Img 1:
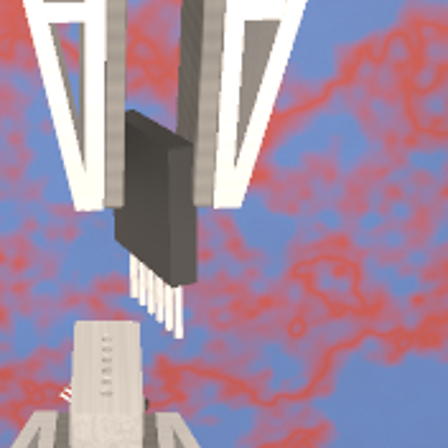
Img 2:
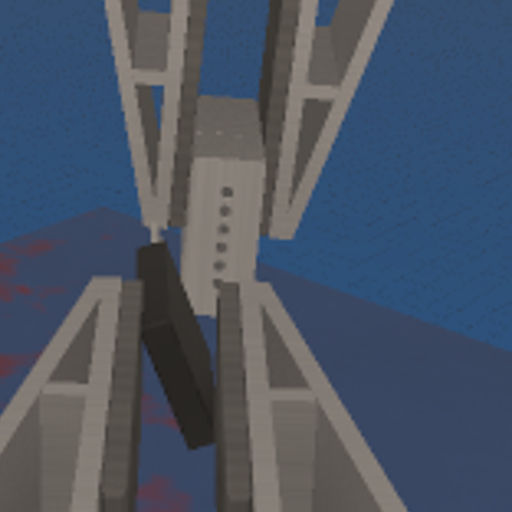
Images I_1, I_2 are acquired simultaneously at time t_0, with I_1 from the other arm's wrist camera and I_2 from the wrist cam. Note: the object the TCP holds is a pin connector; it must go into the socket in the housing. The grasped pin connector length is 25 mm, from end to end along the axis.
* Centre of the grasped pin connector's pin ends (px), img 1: x=155, y=316
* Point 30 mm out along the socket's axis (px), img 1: x=109, y=150
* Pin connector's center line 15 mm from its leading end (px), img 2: x=176, y=334

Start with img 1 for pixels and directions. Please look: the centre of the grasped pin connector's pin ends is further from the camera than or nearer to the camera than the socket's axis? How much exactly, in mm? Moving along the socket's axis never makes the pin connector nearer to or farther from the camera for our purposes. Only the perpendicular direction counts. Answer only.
1.6 mm further

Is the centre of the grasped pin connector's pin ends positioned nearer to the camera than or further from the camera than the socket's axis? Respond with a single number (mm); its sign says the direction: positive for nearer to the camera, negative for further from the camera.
-1.6

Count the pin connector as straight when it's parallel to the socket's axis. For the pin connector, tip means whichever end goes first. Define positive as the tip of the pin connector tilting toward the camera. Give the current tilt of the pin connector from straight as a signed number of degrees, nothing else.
3.2

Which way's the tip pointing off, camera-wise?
Toward the camera.
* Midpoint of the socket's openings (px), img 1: x=107, y=364
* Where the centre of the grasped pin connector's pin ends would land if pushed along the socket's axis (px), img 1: x=154, y=359
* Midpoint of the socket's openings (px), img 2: x=222, y=239
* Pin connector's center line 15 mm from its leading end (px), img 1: x=152, y=208

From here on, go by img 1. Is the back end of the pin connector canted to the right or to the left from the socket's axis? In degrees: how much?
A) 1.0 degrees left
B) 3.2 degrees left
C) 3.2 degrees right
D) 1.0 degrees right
B

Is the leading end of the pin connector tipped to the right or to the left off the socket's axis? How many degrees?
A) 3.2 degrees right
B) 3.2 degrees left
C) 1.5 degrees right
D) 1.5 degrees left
A
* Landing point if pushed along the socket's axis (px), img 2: x=172, y=244

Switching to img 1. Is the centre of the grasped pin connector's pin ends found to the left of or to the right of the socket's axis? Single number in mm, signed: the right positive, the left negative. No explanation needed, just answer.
6.2

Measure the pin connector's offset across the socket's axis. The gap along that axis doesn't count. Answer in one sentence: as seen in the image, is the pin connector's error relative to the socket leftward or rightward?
Its error is rightward.
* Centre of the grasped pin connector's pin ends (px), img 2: x=171, y=267

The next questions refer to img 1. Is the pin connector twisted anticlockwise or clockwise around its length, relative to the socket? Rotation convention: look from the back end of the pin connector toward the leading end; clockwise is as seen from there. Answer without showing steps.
Anticlockwise

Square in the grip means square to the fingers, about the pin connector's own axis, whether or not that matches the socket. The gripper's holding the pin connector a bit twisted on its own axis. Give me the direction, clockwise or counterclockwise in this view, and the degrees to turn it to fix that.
Clockwise, 20.2°

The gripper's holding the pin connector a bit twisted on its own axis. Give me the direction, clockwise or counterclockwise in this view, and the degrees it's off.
Counterclockwise, 20.2°
